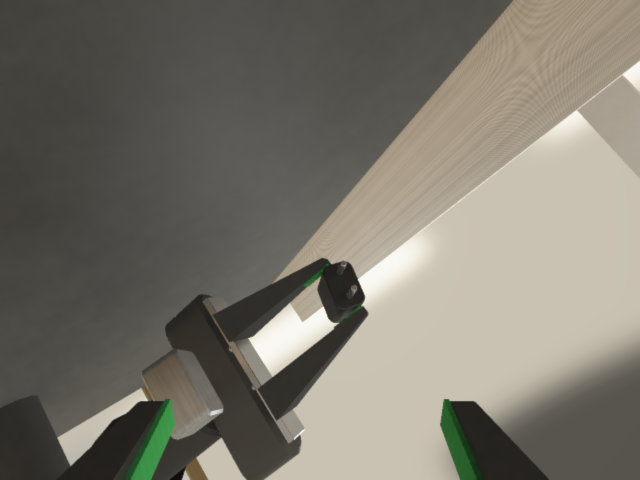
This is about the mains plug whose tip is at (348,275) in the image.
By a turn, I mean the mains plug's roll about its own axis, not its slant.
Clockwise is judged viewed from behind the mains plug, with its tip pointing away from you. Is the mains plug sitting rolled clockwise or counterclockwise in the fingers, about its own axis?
counterclockwise
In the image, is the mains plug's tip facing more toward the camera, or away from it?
toward
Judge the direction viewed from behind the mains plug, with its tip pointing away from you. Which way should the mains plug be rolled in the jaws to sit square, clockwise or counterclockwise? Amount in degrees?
15° clockwise
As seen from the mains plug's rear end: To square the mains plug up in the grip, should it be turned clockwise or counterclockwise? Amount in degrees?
15° clockwise
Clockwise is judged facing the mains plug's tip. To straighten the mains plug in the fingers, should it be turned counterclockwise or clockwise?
counterclockwise
